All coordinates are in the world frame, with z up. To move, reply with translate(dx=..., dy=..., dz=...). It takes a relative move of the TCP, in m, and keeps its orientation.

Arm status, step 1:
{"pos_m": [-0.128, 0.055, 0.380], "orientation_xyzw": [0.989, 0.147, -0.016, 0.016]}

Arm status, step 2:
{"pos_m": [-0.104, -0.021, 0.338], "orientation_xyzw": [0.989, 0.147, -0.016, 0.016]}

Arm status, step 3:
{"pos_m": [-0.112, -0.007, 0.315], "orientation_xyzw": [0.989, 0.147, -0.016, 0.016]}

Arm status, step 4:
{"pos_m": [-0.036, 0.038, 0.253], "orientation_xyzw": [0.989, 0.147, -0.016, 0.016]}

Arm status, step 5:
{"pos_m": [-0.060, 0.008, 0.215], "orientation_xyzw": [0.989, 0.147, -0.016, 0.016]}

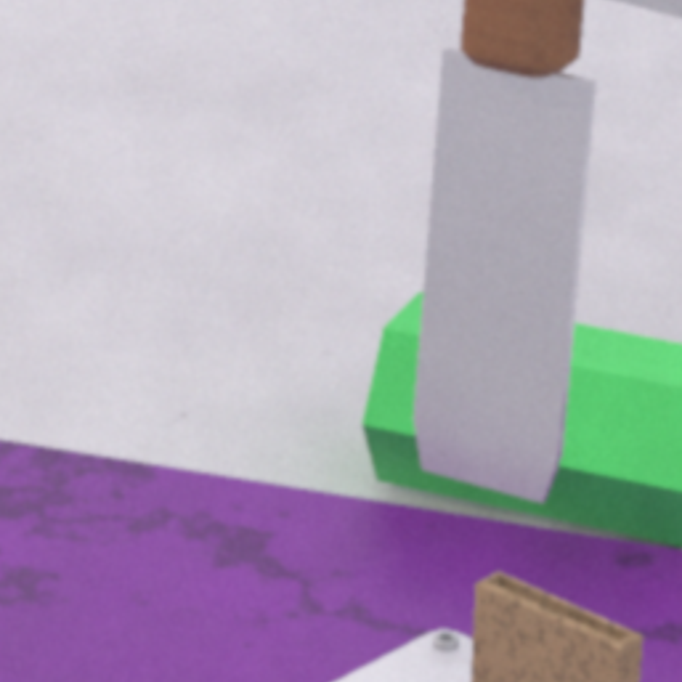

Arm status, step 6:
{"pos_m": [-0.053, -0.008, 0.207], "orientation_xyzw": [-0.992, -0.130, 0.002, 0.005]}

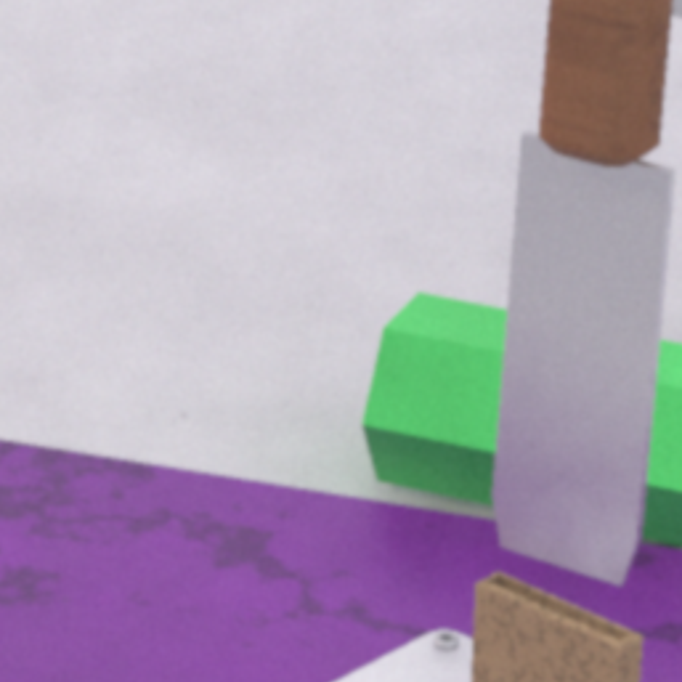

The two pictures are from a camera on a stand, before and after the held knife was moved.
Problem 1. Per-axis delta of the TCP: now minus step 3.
[0.059, -0.001, -0.108]
